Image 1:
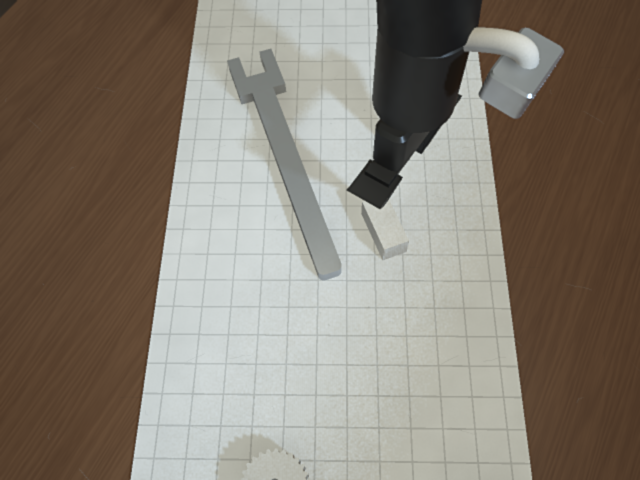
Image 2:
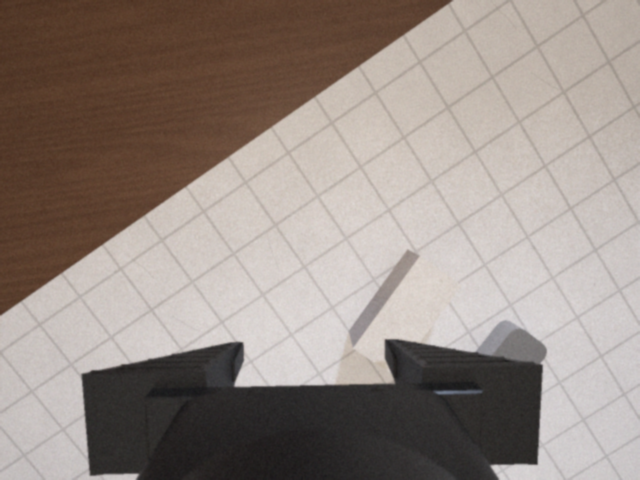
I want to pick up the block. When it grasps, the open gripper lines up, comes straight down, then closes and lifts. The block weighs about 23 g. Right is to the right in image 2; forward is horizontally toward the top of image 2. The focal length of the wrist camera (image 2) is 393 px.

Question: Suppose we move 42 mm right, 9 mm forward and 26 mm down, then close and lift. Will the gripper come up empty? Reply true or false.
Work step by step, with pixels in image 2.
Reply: Open fingertips: (340, 310) and (460, 308)
Their height above the table: 5 mm
Way in: clear.
The fingers overlap it by 17 mm from their tips.
Width at the pads: 34 mm
Once gripped, the pads press on it about 10° from head-on.
Weight: about 23 g
Center of mass: (401, 309), 2 mm horizontally from the middle of where it's gripped
The pads can hold that.
Answer: false
